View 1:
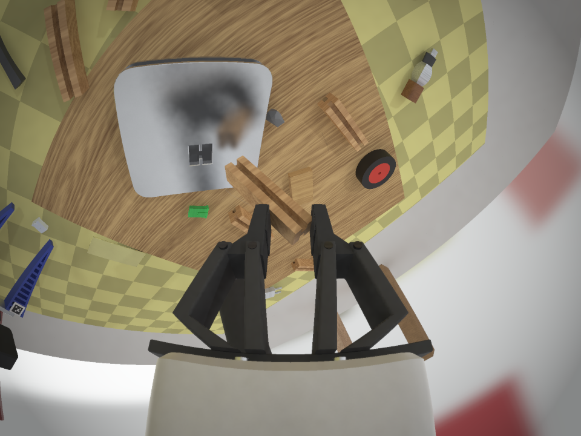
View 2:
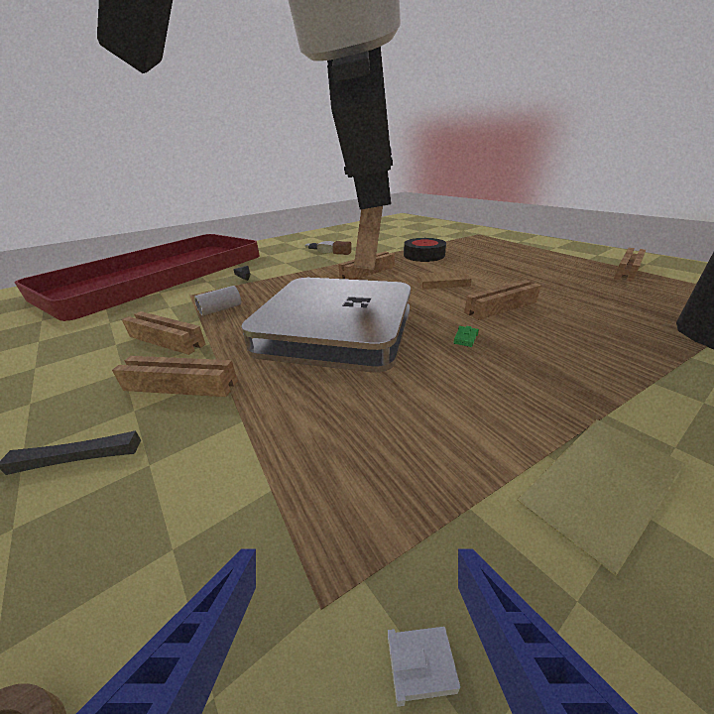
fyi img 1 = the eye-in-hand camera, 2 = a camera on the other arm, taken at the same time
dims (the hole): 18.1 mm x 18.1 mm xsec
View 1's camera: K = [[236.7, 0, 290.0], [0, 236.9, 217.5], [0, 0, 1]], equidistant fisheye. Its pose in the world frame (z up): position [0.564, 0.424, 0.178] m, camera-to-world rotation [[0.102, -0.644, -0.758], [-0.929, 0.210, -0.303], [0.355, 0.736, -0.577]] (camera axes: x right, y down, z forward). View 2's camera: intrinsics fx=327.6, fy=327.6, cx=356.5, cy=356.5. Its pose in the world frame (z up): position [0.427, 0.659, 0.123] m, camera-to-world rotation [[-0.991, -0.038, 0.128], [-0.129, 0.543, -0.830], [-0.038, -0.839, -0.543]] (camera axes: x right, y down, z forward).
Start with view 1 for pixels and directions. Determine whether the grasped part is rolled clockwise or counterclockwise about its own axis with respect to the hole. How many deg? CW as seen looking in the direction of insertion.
12° counterclockwise
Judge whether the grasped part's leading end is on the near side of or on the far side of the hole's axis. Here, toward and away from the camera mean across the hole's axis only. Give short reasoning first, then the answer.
View 1: tip at (234, 168), hole at (200, 155)
View 2: tip at (364, 267), hole at (357, 301)
Let g be the gap along the axis, d the offset away from view 1's camera, and s the offset to the right in view 1
s ≈ 22.6 mm
In view 1 it looks 13.2 mm out along the axis: 0.55 g + 0.83 d - 0.09 s = 13.2
In view 2 it looks 26.9 mm out along the axis: 0.92 g - 0.02 d + 0.4 s = 26.9
Solving: g = 19.5 mm, d = 5.4 mm
=> far side
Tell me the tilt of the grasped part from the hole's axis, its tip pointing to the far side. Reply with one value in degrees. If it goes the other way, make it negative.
-9
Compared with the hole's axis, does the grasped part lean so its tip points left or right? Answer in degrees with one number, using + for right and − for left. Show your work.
Tip at (234, 168)
50 mm back along its center line: (281, 212)
If it were straight, that would be at (251, 219)
The difference has a component of 33.1 px right
At about 1.63 px/mm, that's 33.1 / 1.63 = 20.3 mm
Its tail end leans asin(20.3 / 50) = 24° that way, so its tip points left
=> -24
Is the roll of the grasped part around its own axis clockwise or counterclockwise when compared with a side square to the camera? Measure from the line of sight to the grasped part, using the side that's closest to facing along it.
clockwise
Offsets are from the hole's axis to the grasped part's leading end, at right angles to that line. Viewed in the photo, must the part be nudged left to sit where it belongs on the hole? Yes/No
Yes
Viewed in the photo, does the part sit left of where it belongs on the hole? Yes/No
No
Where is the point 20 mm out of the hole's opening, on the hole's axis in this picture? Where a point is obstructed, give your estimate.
(202, 170)
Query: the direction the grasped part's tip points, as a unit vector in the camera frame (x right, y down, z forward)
[-0.70, -0.65, 0.31]
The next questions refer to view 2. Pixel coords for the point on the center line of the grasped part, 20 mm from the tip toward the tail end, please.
(367, 241)
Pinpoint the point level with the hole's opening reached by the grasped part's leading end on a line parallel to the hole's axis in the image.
(364, 290)
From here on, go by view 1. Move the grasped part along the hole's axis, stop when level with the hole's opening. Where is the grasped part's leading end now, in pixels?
(230, 153)
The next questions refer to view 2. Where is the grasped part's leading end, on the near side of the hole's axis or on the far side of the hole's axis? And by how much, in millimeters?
22.3 mm to the far side
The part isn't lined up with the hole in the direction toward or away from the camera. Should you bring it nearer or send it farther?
Nearer
